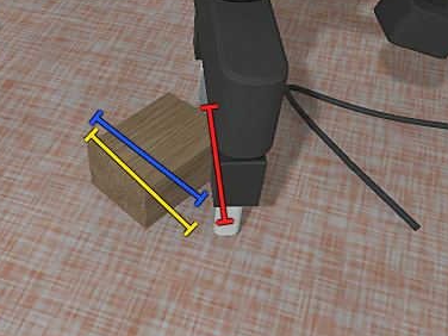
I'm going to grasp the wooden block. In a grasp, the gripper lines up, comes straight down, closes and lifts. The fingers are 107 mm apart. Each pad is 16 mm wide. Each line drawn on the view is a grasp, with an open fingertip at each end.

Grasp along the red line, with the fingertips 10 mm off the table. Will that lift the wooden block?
No.
